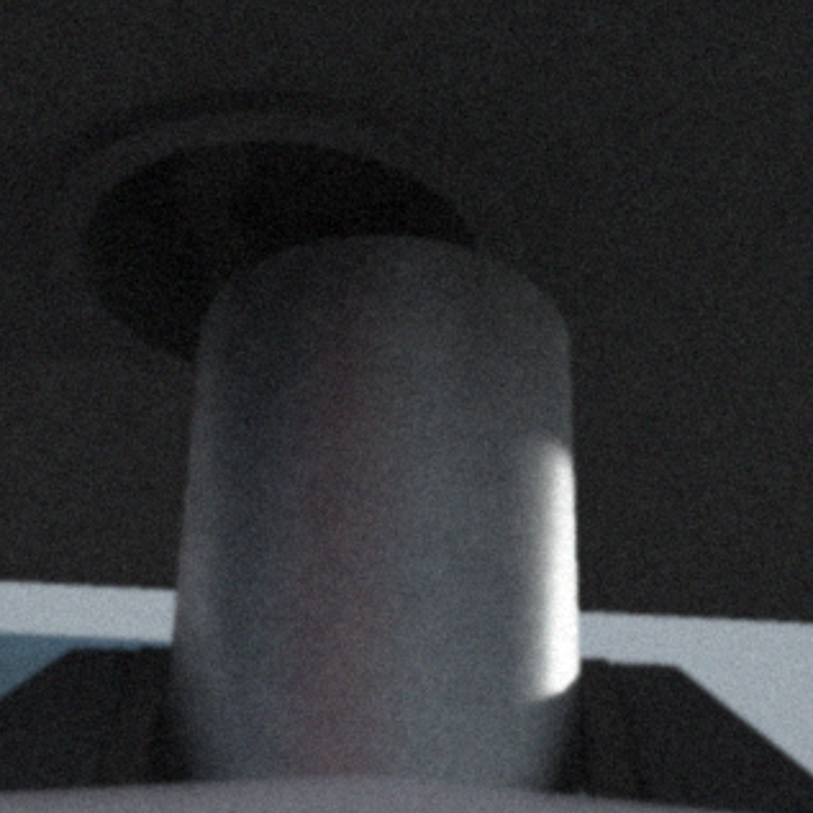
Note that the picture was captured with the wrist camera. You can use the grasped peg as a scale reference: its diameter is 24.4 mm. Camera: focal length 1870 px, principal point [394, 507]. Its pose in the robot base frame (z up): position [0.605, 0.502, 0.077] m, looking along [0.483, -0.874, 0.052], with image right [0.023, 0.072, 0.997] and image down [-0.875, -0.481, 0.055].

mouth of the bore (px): [282, 271]
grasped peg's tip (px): [384, 352]
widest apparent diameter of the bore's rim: 402 px
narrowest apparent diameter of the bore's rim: 237 px
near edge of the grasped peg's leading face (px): [395, 236]
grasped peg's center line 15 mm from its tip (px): [378, 548]
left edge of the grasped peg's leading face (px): [201, 342]
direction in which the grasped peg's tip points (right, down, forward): [0.02, -0.86, 0.51]
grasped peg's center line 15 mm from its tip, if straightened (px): [378, 552]
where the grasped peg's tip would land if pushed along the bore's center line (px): [388, 242]
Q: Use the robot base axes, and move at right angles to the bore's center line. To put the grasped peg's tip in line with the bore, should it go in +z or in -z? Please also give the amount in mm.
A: 7.2 mm -z
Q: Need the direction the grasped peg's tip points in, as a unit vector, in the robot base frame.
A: [1.00, -0.03, 0.00]
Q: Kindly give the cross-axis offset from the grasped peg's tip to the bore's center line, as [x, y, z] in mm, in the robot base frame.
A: [0.0, -4.2, -7.2]
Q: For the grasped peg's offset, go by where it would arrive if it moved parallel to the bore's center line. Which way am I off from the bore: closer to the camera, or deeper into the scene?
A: Closer to the camera.
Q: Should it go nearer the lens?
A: No
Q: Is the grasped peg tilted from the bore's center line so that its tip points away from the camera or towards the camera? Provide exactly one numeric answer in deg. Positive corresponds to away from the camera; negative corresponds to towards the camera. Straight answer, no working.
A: 2
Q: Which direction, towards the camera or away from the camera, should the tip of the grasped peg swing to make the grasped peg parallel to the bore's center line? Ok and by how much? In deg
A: 2° towards
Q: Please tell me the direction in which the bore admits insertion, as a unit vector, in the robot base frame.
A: [1.00, 0.00, 0.00]
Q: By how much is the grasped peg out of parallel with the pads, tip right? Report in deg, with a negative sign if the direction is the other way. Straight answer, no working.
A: 0
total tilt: 2°
